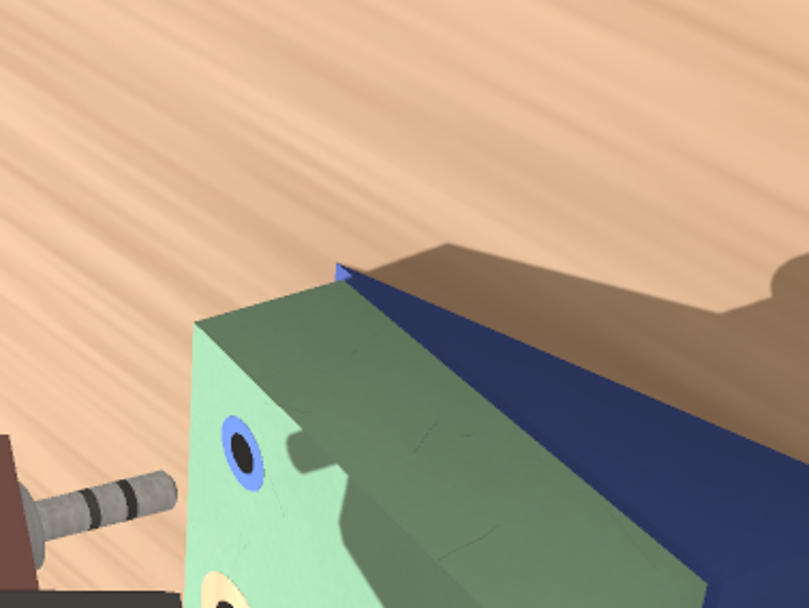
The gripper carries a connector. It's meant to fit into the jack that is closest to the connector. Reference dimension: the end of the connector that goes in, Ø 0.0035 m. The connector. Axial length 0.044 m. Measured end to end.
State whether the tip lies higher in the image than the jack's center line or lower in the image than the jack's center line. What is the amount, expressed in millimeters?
Lower, 1.1 mm
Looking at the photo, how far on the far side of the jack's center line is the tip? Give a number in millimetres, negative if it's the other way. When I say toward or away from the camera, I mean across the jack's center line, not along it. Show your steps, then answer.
Tip at [170, 488], jack at [242, 453]
Gap along the axis ≈ 9.4 mm
Pushed straight in, it lands at [265, 459]
Its miss has a component of 19.3 px toward the camera
Scale that way ≈ 4.95 px/mm
Offset = 19.3 / 4.95 = 3.9 mm
Answer: -3.9
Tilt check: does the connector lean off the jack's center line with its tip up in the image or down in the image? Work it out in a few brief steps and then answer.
Tip at [170, 488]
10 mm back along its center line: [67, 514]
If it were straight, that would be at [66, 521]
The difference has a component of 6.1 px up in the image
At about 11.94 px/mm, that's 6.1 / 11.94 = 0.5 mm
Its tail end leans asin(0.5 / 10) = 3° that way, so its tip points down in the image
Answer: Down
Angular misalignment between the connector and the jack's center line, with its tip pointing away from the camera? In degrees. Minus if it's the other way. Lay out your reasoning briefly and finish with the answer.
If it were straight, the connector would be seen about 67° from end-on
It's seen about 64° from end-on
Its tail end leans 67 - 64 = 3° toward the camera, so its tip points away from the camera
Answer: 3
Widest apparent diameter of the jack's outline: 44 px
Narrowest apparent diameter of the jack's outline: 19 px
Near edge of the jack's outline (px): [251, 450]
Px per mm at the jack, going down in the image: 11.3
